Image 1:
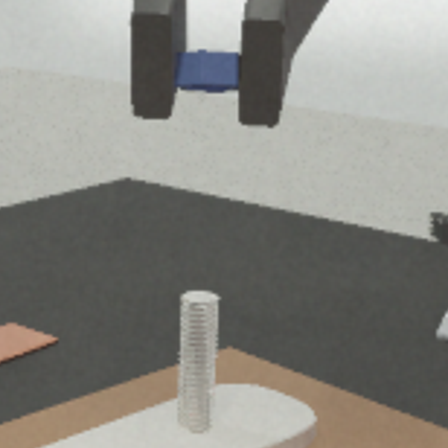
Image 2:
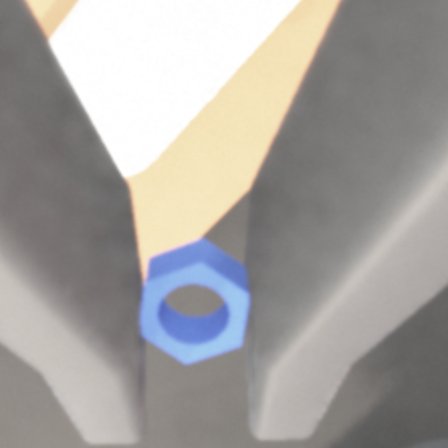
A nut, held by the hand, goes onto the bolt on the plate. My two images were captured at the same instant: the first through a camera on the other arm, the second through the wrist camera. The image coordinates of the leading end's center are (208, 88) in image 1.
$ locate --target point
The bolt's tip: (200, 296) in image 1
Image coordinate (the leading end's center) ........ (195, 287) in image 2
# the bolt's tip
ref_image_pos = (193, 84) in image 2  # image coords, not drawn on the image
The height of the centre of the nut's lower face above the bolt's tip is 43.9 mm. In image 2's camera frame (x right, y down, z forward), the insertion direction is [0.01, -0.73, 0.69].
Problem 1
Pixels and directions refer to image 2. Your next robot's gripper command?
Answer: Tilt the nut's back end 15° away from the camera, pivoting on its leading end. Move the nut 1 mm toward the camera. Then push it straight on.
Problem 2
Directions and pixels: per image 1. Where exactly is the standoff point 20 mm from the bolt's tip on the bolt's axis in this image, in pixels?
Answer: (204, 203)
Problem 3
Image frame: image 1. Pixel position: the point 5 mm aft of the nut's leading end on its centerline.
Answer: (209, 64)
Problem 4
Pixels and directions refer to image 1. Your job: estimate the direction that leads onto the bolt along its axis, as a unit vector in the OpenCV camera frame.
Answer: [-0.03, 0.99, 0.15]
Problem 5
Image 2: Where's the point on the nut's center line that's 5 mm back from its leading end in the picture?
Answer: (194, 307)
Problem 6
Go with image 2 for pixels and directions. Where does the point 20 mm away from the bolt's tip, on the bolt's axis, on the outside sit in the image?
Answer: (194, 165)
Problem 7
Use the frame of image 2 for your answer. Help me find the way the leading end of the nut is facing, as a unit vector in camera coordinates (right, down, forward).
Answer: [0.05, -0.53, 0.85]
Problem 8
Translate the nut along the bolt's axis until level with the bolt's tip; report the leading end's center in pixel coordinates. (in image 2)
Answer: (193, 89)
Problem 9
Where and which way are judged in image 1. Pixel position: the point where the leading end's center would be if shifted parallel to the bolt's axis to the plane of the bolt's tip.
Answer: (199, 297)
